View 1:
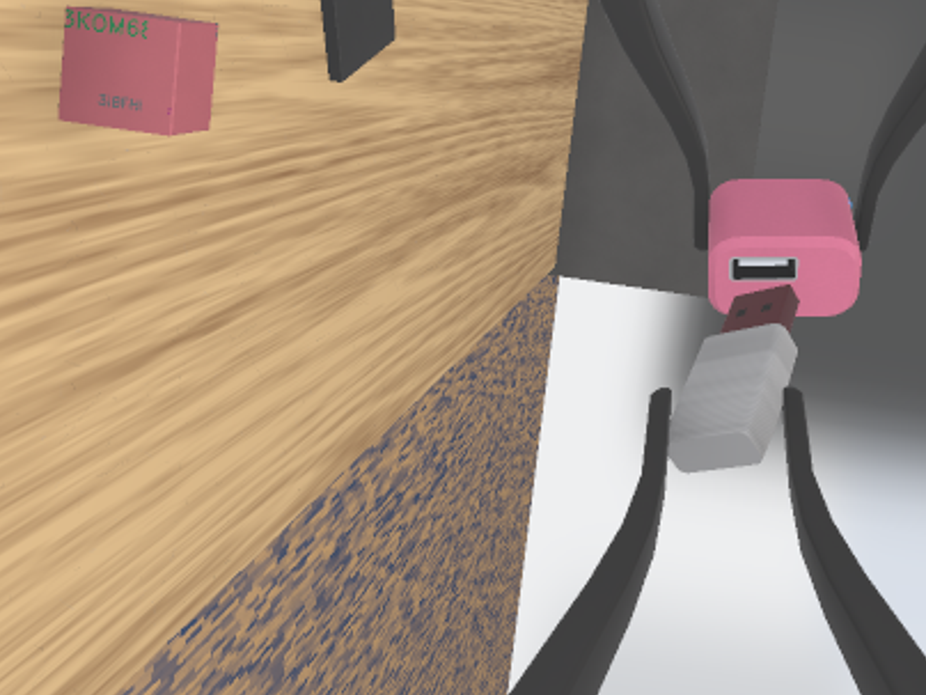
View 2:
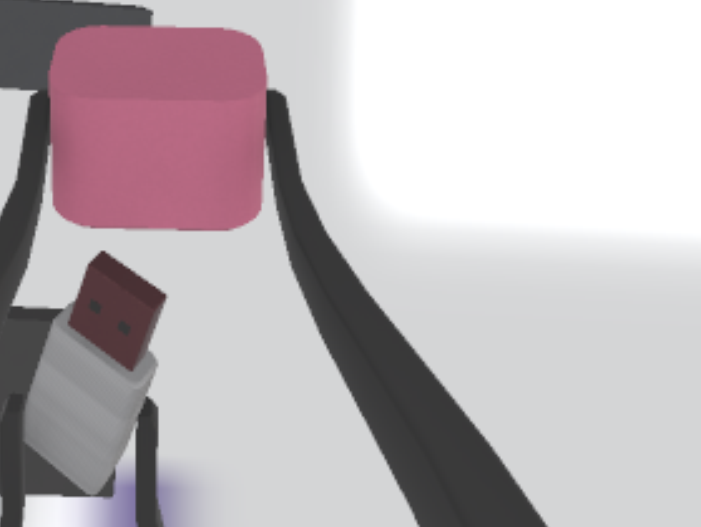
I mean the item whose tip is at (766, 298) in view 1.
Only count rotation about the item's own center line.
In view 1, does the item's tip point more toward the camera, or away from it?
Away
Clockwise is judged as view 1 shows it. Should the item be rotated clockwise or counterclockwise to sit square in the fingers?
Clockwise
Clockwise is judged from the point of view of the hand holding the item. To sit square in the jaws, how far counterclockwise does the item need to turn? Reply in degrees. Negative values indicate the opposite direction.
-28
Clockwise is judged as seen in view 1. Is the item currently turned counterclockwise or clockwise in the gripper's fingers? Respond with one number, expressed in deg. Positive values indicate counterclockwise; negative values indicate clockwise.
28
